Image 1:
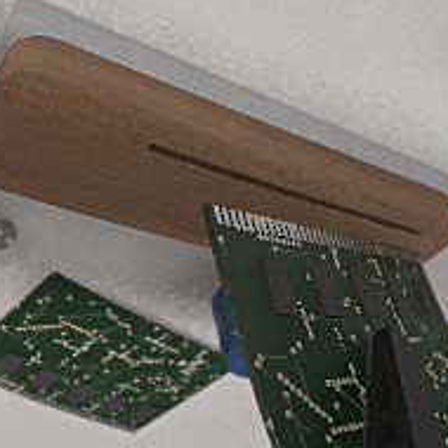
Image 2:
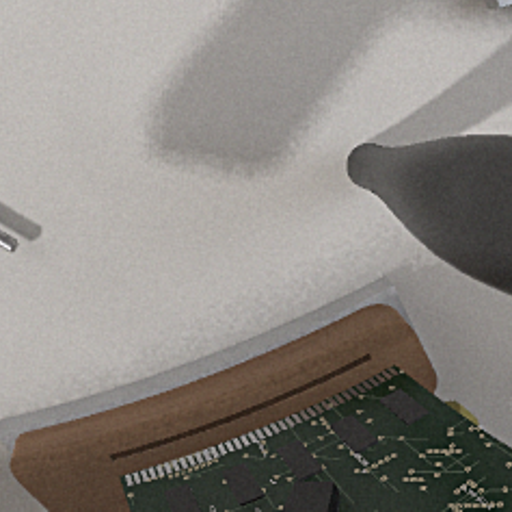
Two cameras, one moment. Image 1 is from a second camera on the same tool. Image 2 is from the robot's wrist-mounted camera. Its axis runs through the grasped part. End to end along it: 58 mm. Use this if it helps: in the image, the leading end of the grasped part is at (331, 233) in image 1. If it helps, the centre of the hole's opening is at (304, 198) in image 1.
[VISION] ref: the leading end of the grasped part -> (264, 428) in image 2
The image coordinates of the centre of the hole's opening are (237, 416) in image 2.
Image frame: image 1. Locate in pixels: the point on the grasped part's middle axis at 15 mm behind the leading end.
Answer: (353, 294)
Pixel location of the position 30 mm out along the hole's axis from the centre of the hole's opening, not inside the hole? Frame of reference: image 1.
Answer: (333, 316)
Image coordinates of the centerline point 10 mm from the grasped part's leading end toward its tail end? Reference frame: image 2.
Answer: (282, 452)
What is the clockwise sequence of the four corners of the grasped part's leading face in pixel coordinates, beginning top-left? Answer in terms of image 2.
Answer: (125, 474), (389, 366), (390, 371), (128, 478)
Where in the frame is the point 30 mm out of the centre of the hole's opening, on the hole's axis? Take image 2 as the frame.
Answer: (260, 499)
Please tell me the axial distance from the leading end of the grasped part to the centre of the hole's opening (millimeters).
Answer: 8
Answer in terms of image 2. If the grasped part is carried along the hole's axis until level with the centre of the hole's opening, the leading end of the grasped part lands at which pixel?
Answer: (258, 409)
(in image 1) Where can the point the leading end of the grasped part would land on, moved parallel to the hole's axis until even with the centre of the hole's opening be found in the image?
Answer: (324, 205)
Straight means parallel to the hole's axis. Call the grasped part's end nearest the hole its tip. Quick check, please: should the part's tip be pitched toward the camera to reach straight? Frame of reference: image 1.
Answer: No
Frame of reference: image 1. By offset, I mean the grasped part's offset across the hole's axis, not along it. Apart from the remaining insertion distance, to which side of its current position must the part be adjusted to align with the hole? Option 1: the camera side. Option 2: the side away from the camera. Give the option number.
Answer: 1
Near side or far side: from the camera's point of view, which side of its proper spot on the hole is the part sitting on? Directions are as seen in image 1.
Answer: Far side
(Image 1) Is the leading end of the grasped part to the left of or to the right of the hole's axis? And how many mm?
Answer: 4 mm right
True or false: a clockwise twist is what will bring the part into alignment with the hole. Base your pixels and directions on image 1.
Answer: False
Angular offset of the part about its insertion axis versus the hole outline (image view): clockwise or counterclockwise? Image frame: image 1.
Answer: clockwise
